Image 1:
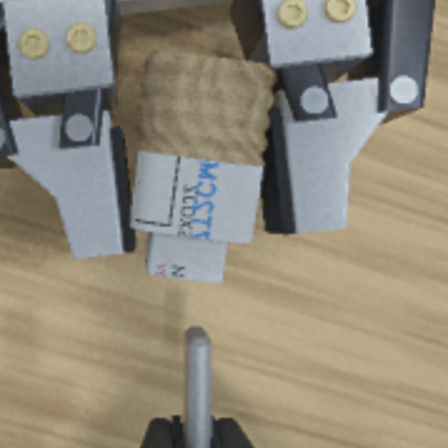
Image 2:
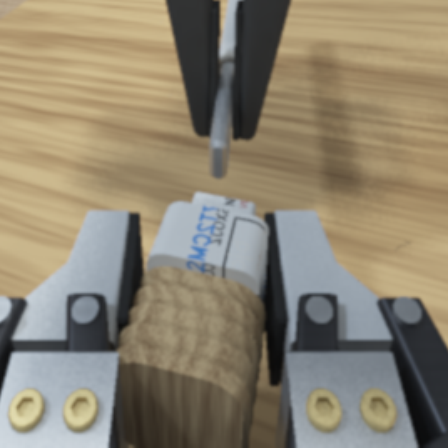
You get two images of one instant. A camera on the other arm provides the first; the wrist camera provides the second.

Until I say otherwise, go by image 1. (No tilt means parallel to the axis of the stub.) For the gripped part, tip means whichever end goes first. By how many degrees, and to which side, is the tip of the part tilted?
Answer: 7° to the left
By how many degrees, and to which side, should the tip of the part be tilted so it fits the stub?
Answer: 7° to the right
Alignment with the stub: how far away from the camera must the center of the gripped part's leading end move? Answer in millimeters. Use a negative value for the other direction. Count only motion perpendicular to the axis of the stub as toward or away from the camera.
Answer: -10.9
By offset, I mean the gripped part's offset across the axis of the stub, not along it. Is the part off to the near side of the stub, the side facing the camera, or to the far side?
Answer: far
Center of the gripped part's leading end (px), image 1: (180,268)
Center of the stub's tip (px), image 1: (197,331)
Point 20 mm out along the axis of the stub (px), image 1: (198,218)
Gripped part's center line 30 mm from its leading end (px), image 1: (202,109)
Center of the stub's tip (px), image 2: (217,163)
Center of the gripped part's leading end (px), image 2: (224,232)
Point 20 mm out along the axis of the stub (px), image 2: (208,233)
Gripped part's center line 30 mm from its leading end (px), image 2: (189,365)
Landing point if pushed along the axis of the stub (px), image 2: (227,200)
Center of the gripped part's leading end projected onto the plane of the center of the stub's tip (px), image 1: (180,317)
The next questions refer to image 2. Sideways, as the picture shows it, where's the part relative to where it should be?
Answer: Too far right
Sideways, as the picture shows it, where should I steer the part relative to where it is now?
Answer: Further left
